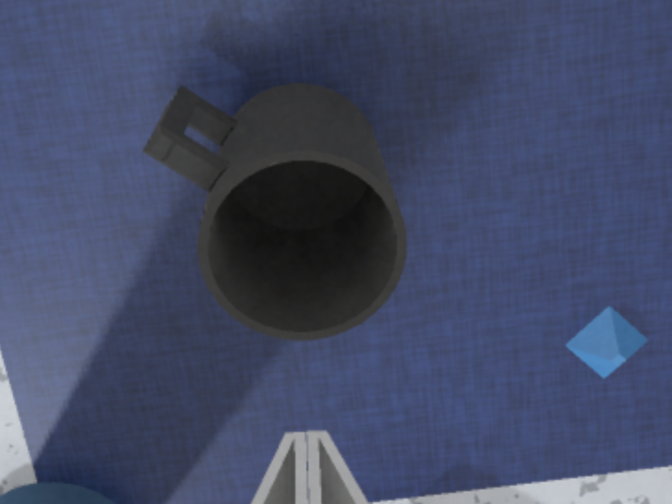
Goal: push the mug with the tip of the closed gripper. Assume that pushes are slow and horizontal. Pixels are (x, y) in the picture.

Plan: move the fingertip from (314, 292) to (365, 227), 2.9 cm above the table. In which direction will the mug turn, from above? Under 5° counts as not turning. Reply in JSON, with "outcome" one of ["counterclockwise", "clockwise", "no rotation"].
{"outcome": "counterclockwise"}
